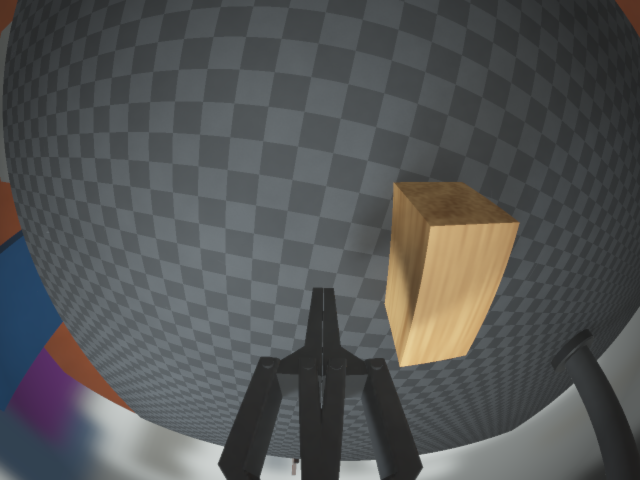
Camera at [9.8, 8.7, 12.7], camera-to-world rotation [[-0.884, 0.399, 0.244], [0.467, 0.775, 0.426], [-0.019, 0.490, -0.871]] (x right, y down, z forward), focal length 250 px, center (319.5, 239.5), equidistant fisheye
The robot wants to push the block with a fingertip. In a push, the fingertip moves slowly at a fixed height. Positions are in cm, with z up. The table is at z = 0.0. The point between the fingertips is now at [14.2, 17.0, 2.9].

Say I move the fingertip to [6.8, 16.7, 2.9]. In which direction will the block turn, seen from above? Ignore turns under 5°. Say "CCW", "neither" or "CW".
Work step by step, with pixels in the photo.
The push goes from [323, 302] to [452, 244].
In the photo, it goes mostly right.
The center of mass is at [437, 275].
The push's line passes above the center of mass.
Pushing right, above the center of mass, turns it clockwise.
Answer: CW

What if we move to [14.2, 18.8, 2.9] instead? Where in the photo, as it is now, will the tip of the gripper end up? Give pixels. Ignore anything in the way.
[337, 322]
